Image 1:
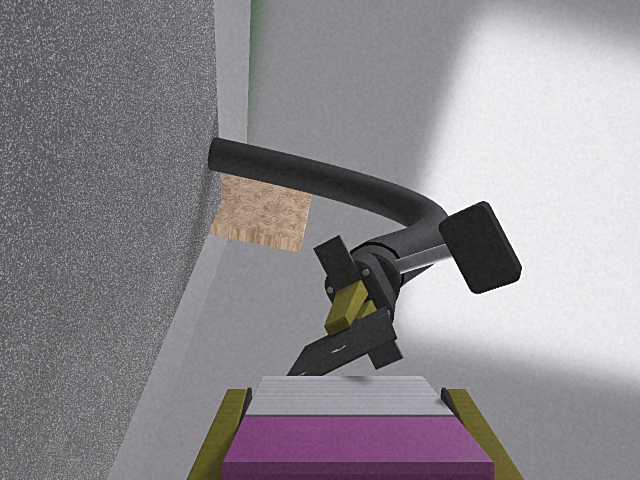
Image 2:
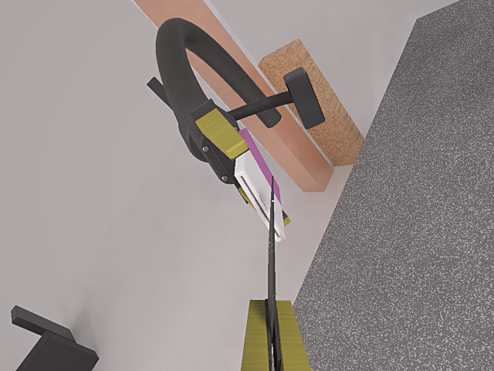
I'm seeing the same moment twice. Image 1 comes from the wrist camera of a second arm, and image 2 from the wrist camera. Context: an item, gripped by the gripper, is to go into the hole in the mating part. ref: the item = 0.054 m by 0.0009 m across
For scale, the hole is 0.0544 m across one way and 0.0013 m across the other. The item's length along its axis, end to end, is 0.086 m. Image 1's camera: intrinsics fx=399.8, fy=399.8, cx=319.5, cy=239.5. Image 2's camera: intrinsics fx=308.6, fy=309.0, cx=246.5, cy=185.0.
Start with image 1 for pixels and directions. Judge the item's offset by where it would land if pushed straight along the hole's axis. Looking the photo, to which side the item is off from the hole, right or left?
Left
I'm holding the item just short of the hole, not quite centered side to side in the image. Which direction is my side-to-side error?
Leftward.
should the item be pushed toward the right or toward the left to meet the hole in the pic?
toward the right
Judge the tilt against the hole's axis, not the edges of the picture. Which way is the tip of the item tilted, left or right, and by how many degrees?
Left, 6 degrees
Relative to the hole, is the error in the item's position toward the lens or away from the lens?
Toward the lens
